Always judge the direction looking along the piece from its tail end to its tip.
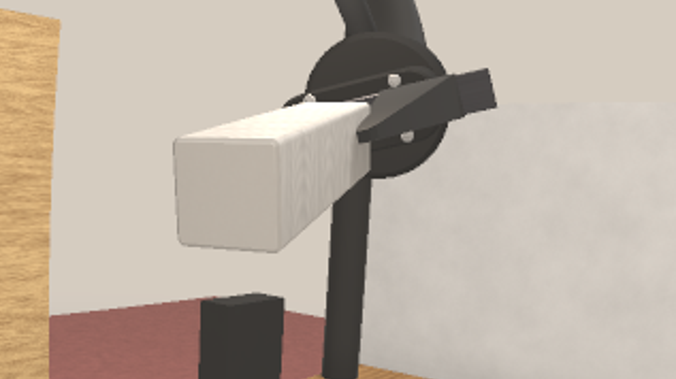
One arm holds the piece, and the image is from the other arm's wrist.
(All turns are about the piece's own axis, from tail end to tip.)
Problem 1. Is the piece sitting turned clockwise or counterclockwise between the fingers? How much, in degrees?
14 degrees counterclockwise
